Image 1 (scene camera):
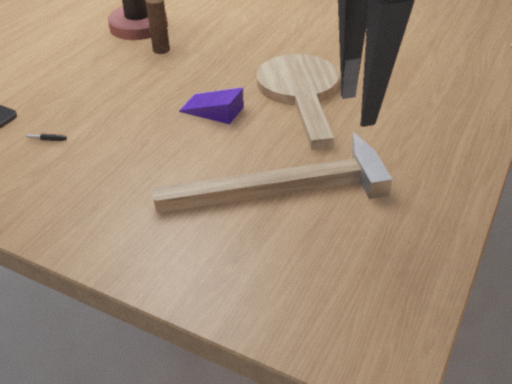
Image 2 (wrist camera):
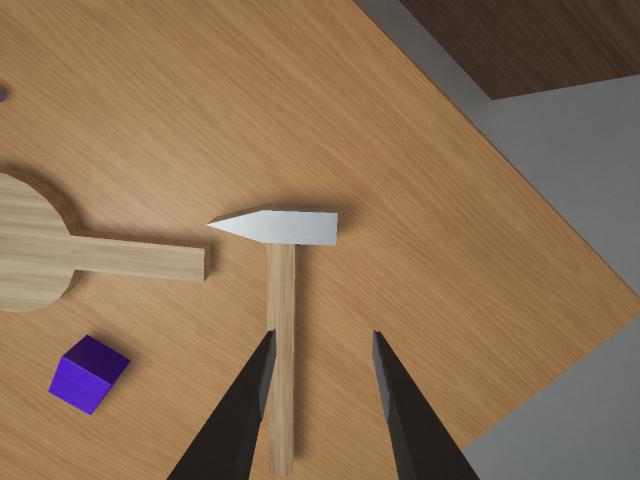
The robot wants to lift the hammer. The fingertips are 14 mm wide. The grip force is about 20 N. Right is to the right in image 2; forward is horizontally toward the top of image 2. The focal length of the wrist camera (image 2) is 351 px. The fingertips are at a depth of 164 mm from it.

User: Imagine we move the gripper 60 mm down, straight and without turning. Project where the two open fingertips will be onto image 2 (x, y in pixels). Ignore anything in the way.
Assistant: (289, 286) and (360, 286)

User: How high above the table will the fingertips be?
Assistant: 46 mm

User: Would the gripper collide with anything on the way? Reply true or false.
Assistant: false
